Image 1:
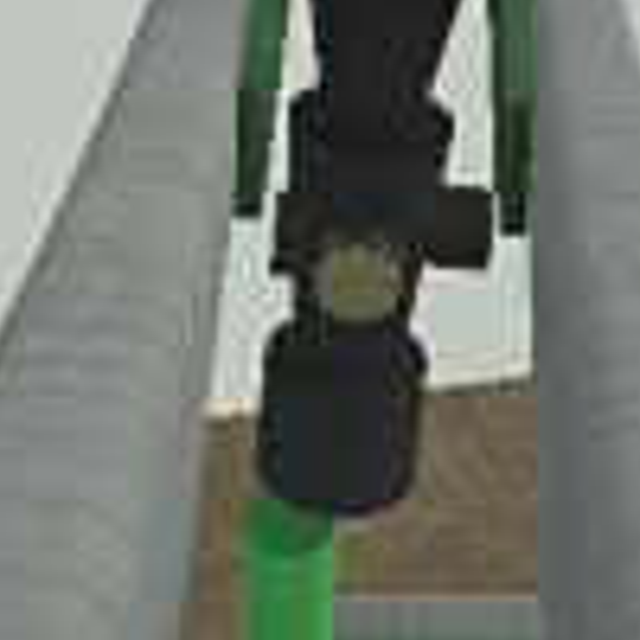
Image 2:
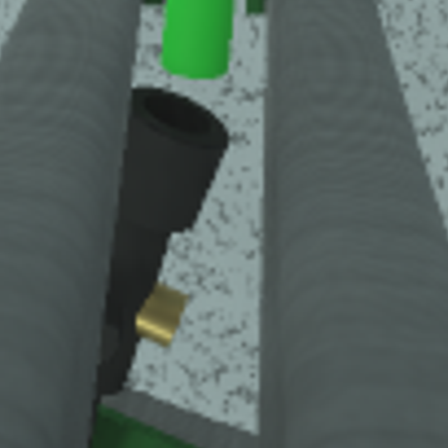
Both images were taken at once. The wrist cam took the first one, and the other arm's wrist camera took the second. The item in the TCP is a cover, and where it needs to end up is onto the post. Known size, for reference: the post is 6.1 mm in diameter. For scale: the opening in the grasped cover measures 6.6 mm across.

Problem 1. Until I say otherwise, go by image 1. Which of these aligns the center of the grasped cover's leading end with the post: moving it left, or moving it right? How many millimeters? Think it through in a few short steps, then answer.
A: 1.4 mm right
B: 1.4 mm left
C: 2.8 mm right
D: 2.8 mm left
Leading end at (334, 472), post at (288, 516)
Gap along the axis ≈ 3.6 mm
Pushed straight on, it lands at (333, 509)
Its miss has a component of 44.2 px right
Scale that way ≈ 15.63 px/mm
Offset = 44.2 / 15.63 = 2.8 mm
Answer: D
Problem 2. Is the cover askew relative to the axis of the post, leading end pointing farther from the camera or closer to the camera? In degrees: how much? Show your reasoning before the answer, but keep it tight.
If it were straight, the cover would be seen about 39° from end-on
It's seen about 56° from end-on
Its tail end leans 56 - 39 = 17° farther from the camera, so its leading end points closer to the camera
Answer: 17 deg closer
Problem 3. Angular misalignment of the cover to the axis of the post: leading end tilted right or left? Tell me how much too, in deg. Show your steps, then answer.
Leading end at (334, 472)
30 mm back along its center line: (378, 42)
If it were straight, that would be at (345, 124)
The difference has a component of 33.2 px right
At about 17.12 px/mm, that's 33.2 / 17.12 = 1.9 mm
Its tail end leans asin(1.9 / 30) = 4° that way, so its leading end points left
Answer: 4 deg left
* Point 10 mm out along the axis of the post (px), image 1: (290, 411)
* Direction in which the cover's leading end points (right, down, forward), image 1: [-0.08, 0.95, 0.30]
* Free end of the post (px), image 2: (194, 65)
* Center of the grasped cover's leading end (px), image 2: (177, 114)
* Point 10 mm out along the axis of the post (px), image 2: (184, 170)
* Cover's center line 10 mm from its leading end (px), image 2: (136, 213)
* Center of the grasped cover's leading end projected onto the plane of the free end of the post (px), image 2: (181, 76)
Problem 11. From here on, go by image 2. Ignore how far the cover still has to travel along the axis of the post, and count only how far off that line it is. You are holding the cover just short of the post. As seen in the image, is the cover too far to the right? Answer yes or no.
No
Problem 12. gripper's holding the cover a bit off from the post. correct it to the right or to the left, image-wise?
to the right
